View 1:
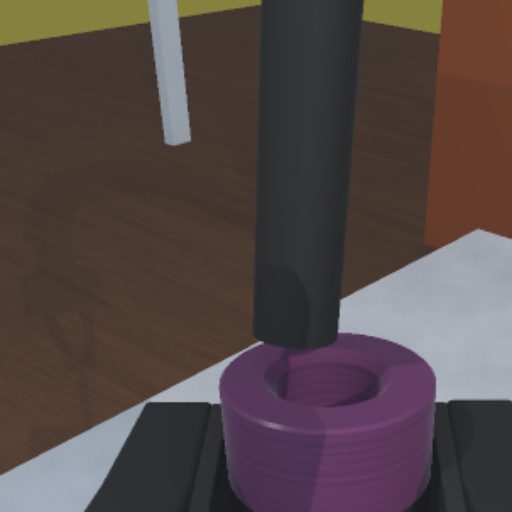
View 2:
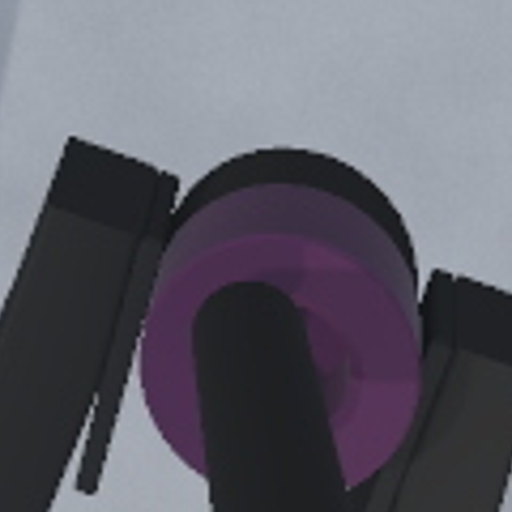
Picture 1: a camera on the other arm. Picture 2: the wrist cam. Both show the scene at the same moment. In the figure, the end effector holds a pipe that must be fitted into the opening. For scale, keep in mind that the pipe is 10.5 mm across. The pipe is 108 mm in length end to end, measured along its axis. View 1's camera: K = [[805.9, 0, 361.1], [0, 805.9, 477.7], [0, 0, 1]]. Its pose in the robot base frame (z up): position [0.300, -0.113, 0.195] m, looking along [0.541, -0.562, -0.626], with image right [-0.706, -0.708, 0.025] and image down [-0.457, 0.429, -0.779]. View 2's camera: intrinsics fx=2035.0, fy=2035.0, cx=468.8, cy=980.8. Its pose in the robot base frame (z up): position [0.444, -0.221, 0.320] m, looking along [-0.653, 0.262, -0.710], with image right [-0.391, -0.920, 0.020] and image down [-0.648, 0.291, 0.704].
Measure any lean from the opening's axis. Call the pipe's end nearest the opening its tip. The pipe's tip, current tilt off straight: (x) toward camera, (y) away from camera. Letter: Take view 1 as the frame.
x
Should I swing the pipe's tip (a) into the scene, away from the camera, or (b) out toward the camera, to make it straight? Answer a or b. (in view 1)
a
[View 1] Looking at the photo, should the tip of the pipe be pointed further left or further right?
It should be pointed further right.
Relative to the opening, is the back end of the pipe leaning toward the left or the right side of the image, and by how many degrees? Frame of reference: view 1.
Toward the right side, 5.2 degrees
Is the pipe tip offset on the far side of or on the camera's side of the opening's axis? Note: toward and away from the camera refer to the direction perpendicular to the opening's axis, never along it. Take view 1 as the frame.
Far side
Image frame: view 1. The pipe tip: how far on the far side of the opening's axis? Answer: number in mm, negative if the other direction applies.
+4.2
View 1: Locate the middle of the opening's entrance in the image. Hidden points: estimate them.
(328,375)
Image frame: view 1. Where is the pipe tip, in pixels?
(295,334)
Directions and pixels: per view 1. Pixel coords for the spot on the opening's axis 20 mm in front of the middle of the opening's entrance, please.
(324,210)
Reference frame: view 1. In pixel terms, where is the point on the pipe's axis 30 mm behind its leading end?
(309,63)
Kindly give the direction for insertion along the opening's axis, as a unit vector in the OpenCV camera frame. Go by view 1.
[0.00, 0.83, 0.56]
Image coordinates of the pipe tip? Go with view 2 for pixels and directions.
(249,338)
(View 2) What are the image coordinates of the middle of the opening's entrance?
(280,376)
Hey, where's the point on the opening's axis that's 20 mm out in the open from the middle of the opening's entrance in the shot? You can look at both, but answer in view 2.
(271,471)
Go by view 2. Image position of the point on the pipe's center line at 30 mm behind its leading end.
(272,463)
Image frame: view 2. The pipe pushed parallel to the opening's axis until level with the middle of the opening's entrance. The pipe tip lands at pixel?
(251,322)
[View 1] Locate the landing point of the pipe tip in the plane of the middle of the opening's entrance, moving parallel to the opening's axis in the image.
(296,361)
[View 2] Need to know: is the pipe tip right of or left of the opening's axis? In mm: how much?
Left, 3.2 mm
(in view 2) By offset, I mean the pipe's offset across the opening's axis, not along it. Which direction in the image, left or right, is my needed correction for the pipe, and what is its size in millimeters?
Right, 3.2 mm
